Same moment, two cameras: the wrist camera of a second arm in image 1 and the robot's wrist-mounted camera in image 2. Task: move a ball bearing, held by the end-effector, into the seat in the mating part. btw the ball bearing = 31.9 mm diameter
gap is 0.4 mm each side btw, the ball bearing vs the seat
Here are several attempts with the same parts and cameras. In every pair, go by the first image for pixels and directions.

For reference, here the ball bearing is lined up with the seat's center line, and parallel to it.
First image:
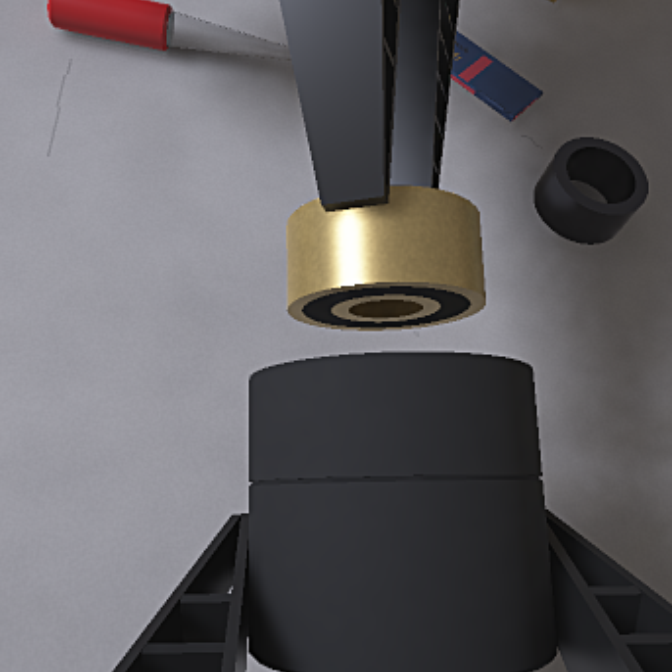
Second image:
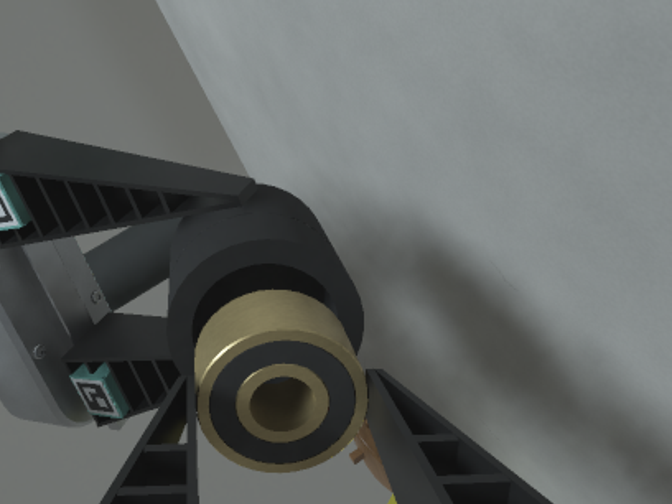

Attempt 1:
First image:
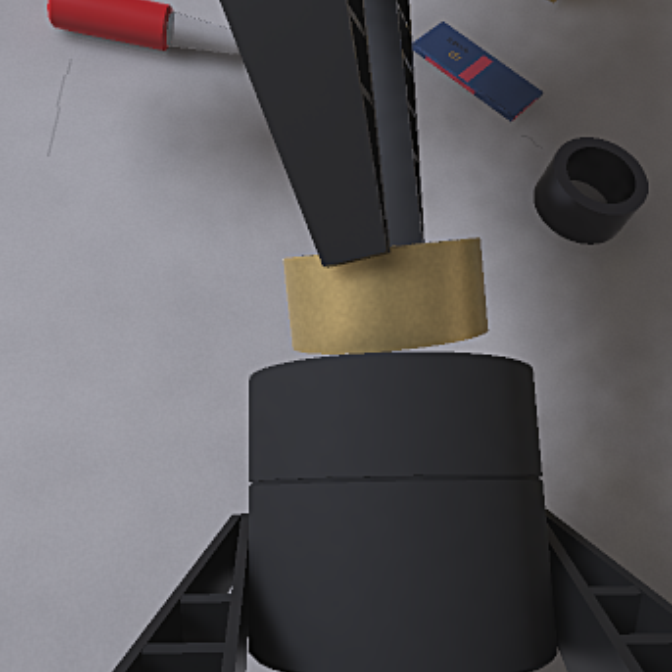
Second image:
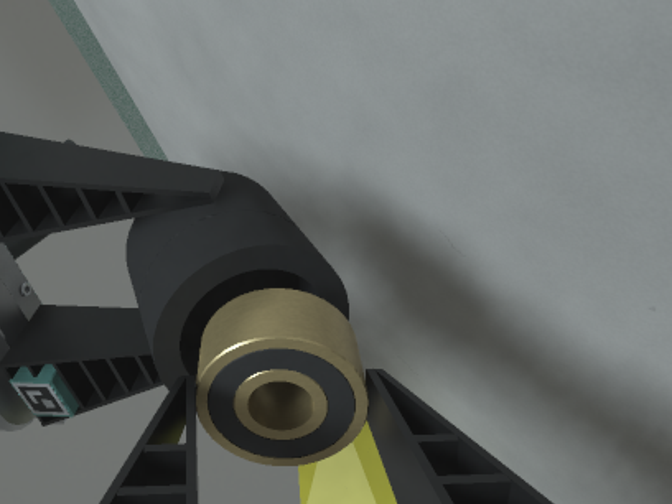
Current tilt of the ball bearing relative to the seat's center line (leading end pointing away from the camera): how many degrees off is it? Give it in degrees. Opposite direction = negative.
+19
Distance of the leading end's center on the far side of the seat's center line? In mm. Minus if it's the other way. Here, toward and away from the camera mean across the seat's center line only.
+2.8
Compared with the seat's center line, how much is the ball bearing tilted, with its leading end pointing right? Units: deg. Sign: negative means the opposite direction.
+3

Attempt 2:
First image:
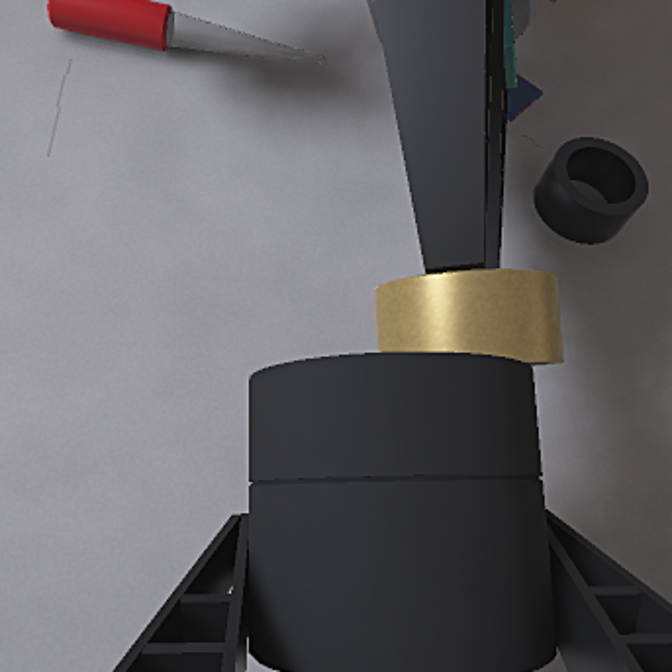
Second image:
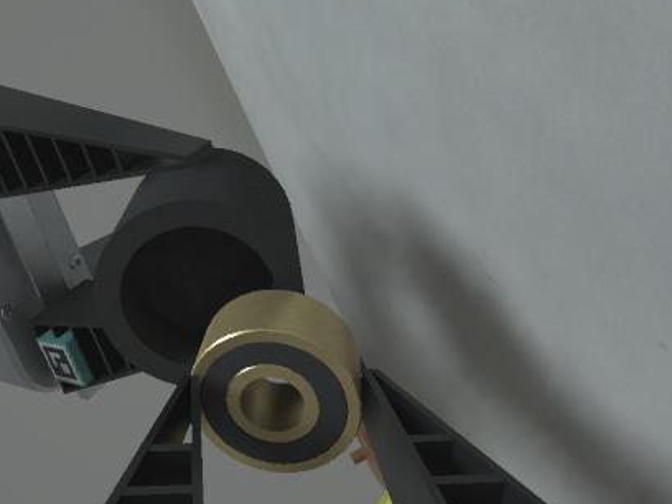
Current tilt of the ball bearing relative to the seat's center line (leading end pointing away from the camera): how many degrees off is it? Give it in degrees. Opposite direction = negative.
+7
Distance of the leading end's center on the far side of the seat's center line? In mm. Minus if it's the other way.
+15.4
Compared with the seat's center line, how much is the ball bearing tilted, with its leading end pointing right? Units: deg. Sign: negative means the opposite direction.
0

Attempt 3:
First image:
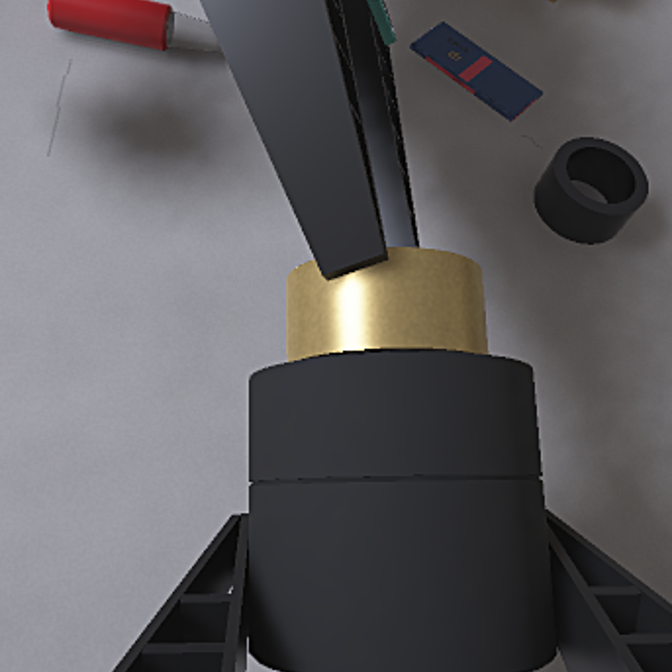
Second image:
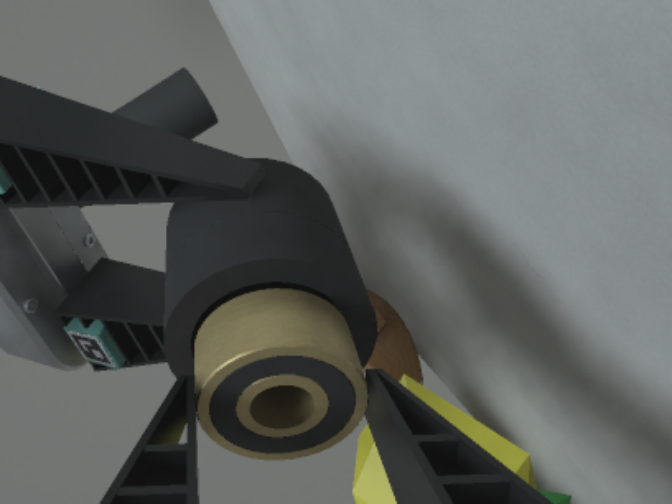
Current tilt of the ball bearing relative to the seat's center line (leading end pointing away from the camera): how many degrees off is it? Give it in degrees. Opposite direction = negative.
0
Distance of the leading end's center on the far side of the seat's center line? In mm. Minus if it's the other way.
+0.2
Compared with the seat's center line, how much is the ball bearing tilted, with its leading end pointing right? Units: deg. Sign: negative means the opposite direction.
0
